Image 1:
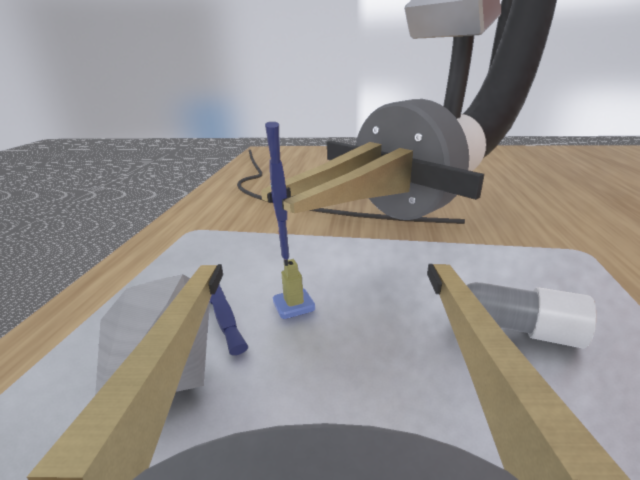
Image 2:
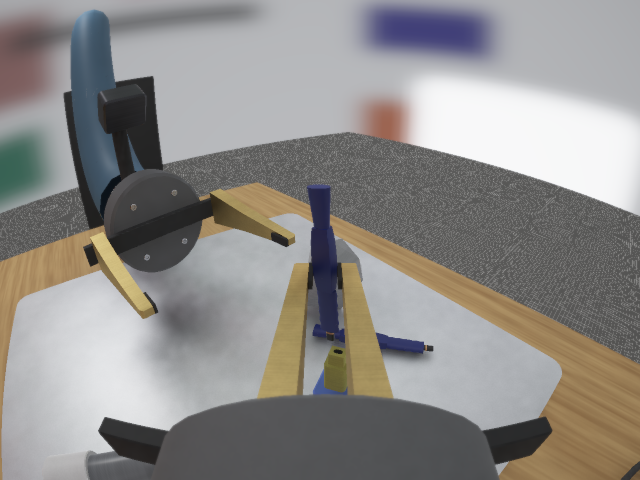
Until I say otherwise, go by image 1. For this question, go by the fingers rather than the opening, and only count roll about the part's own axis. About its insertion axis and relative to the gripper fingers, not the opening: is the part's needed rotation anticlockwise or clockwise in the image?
anticlockwise

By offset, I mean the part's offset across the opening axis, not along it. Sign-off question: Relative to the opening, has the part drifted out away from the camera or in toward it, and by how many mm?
In toward the camera, 6.5 mm

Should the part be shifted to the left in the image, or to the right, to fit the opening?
It should be shifted to the right.

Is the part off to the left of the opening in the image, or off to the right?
It's off to the left.

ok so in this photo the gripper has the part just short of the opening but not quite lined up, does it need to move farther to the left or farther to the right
farther to the right

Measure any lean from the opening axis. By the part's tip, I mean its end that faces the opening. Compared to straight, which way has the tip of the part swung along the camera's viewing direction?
Away from the camera

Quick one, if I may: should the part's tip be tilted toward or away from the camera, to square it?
Toward

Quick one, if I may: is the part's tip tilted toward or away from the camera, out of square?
Away
